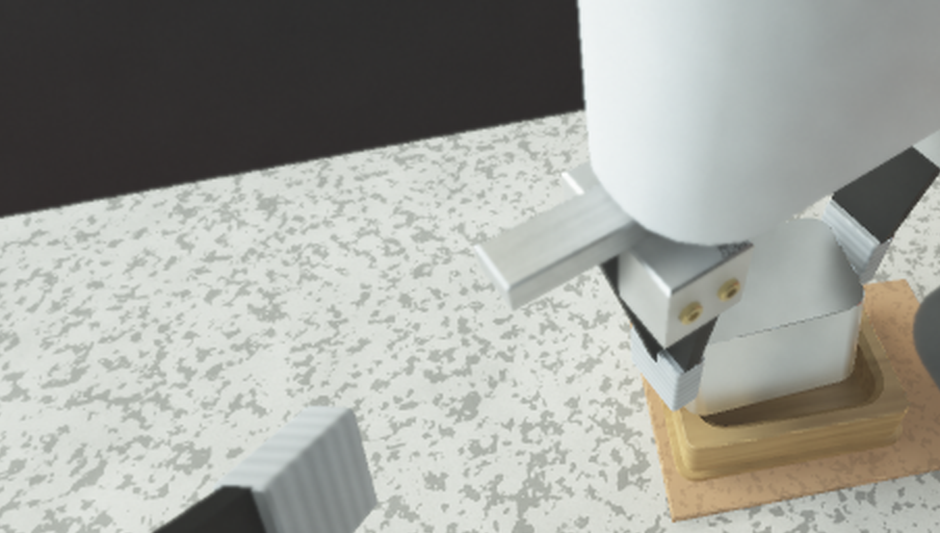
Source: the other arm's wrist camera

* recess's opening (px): (777, 355)
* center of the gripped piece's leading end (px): (756, 350)
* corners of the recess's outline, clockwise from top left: (676, 318), (839, 294), (886, 395), (705, 427)
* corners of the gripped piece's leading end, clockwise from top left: (661, 326), (817, 288), (861, 376), (687, 420)
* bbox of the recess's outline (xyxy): [676, 294, 886, 427]
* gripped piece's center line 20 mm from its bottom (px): (754, 305)
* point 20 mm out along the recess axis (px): (788, 314)
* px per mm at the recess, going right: 3.4
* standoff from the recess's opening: 4.4 mm
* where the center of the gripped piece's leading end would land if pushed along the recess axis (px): (754, 358)
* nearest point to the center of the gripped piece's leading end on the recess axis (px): (779, 347)
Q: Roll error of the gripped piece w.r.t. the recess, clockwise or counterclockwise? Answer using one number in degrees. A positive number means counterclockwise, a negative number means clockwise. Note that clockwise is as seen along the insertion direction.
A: 0
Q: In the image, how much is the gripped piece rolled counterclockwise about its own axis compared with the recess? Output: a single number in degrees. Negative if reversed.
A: 0
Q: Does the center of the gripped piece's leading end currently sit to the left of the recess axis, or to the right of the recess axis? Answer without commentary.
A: left
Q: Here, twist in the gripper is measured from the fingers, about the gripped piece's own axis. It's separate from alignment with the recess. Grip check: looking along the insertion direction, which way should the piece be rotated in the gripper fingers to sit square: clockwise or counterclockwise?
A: Counterclockwise
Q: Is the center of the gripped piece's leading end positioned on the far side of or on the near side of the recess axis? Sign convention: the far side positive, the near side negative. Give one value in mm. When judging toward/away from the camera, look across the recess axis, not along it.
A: -3.1
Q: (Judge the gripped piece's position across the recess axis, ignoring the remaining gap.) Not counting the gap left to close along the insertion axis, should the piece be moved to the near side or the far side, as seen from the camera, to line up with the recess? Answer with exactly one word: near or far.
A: far
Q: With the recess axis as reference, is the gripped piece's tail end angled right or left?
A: left
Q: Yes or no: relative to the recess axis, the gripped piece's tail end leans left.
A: yes
